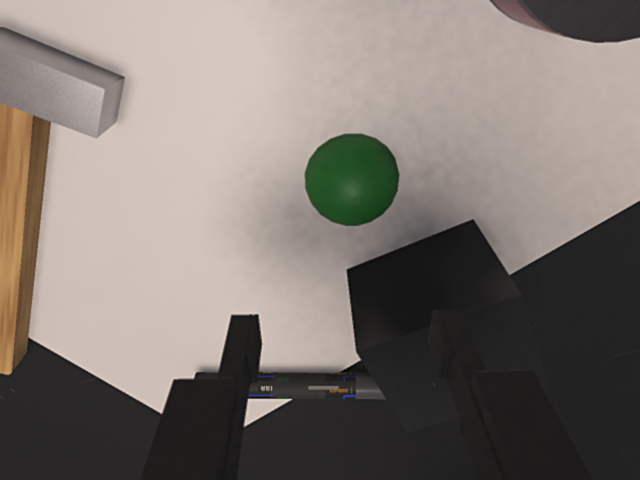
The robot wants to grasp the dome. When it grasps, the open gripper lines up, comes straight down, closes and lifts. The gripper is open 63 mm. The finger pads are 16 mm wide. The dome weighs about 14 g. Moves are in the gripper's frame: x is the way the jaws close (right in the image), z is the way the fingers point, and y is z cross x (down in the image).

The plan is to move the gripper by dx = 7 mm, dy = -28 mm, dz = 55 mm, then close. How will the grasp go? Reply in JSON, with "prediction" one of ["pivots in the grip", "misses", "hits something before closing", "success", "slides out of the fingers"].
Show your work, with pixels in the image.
Open fingertips: (282, 193) and (424, 190)
Their height above the table: 14 mm
Way in: clear.
The fingers overlap it by 8 mm from their tips.
They meet a corner or a slope.
That's too steep for friction to hold.
Answer: {"prediction": "slides out of the fingers"}
